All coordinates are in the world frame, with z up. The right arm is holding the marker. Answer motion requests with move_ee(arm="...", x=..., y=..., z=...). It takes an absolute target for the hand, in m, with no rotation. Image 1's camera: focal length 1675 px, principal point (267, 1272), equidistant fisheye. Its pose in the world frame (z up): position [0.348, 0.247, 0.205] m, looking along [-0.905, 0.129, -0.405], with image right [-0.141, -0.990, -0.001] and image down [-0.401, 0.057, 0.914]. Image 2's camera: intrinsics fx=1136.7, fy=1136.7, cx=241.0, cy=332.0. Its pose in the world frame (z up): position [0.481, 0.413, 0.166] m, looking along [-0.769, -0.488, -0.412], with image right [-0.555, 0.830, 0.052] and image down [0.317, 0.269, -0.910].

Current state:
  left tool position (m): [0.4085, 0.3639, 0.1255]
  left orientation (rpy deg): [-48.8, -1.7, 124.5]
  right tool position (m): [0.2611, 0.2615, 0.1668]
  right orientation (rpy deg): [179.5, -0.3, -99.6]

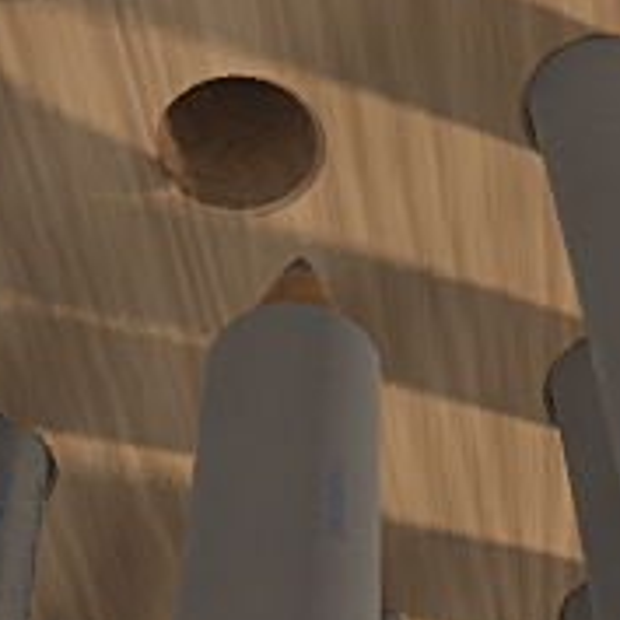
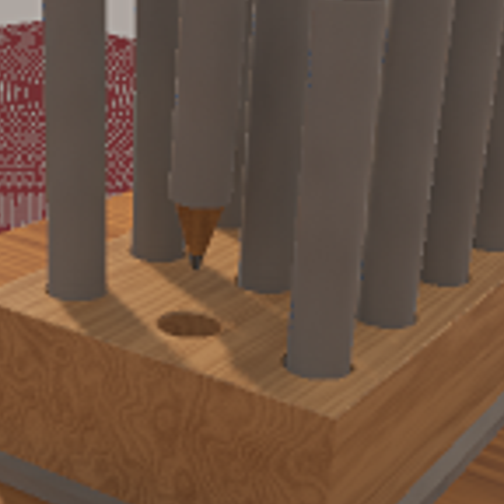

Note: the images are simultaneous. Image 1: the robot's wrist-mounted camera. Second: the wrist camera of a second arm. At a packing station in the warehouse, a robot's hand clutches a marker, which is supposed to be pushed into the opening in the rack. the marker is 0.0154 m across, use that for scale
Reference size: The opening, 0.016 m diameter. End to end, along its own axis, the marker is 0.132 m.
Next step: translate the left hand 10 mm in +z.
move_ee(arm="left", x=0.4085, y=0.3639, z=0.1355)
